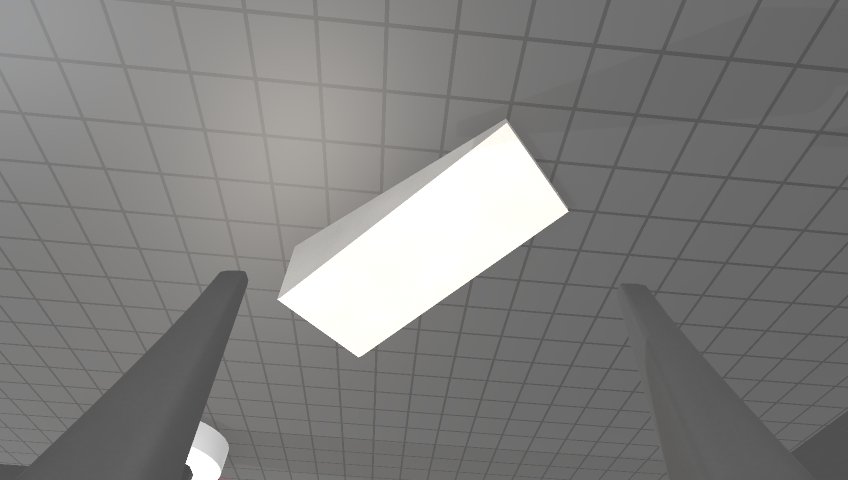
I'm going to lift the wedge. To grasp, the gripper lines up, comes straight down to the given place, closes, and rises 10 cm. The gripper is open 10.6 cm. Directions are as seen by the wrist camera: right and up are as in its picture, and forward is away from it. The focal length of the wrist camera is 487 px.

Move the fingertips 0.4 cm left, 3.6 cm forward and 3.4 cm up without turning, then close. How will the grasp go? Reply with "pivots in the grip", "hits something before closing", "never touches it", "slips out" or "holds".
slips out

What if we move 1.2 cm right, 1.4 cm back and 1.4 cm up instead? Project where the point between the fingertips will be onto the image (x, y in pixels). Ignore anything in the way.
(480, 234)

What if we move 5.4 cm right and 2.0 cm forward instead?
(594, 276)
